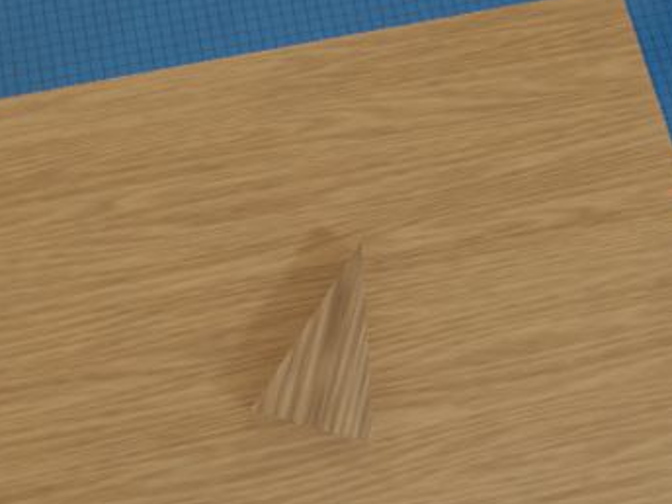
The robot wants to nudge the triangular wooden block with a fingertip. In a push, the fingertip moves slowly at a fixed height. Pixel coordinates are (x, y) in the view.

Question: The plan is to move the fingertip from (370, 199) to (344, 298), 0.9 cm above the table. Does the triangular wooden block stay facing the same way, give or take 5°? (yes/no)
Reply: yes

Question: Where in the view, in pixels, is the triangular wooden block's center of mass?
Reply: (327, 364)

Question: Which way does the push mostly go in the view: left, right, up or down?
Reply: down
